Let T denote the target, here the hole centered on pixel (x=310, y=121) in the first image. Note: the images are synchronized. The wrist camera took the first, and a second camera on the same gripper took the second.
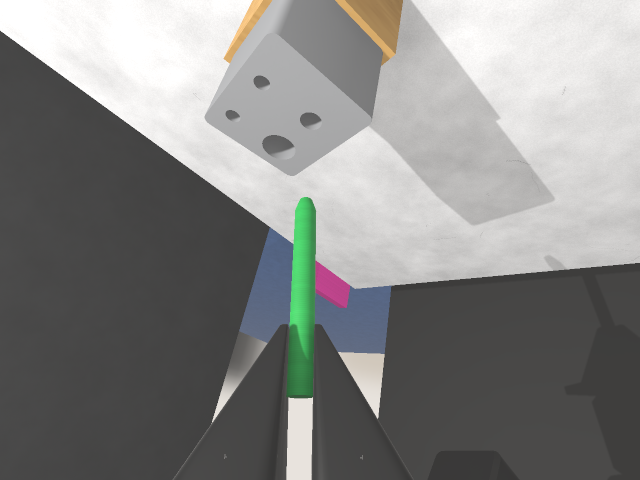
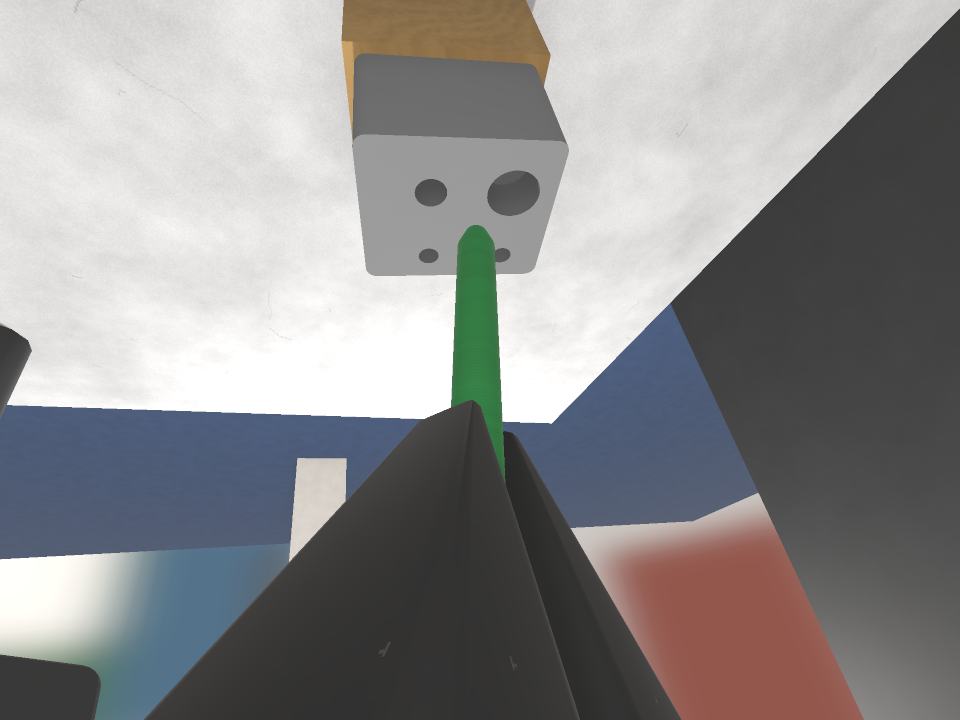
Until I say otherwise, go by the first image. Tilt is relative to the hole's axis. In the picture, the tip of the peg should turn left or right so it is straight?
right
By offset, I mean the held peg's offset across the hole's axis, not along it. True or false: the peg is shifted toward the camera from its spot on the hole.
False
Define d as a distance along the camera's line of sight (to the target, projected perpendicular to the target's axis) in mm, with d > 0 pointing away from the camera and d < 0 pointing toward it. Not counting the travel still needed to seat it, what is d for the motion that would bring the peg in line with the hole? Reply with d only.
-13
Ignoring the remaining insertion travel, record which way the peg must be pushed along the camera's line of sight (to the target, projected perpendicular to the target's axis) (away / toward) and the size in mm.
Toward, 13 mm
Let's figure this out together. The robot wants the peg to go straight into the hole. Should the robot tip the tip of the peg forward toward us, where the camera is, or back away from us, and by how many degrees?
Forward toward us, 4 degrees.
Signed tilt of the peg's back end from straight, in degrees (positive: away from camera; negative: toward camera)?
-4°
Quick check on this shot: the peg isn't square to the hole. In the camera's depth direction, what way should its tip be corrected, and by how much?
Toward the camera, 4°
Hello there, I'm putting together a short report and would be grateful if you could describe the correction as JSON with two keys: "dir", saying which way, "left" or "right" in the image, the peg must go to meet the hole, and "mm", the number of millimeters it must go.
{"dir": "left", "mm": 7}
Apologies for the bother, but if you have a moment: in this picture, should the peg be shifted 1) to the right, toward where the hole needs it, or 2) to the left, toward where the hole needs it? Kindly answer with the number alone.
2
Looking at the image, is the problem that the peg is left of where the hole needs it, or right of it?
It's right of it.
